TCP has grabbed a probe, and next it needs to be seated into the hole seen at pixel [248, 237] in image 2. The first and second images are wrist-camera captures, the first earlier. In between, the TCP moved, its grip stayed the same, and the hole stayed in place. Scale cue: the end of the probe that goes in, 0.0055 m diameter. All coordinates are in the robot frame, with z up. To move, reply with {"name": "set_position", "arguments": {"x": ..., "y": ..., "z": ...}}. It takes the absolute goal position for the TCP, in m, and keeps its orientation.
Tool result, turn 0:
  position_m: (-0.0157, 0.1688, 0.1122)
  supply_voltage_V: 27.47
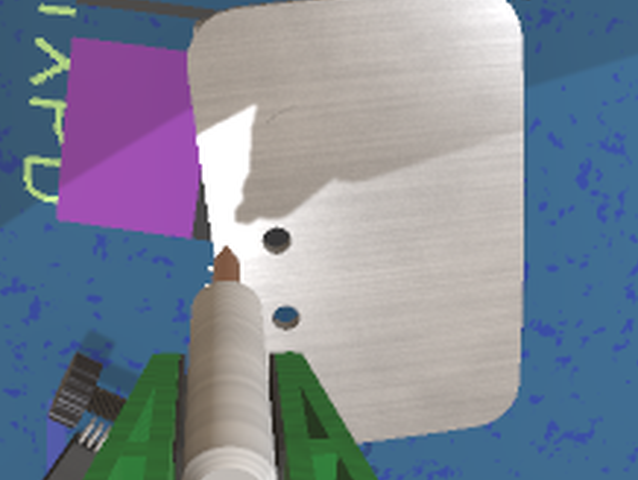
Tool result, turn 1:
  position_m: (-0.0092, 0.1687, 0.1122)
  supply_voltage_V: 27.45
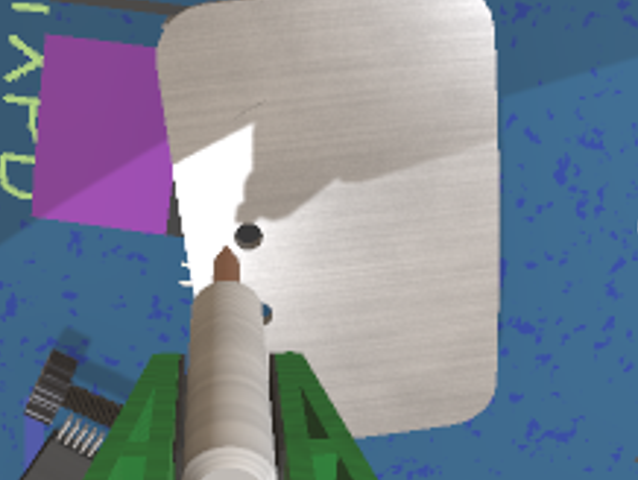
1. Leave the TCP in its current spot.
{"name": "set_position", "arguments": {"x": -0.0092, "y": 0.1687, "z": 0.1122}}
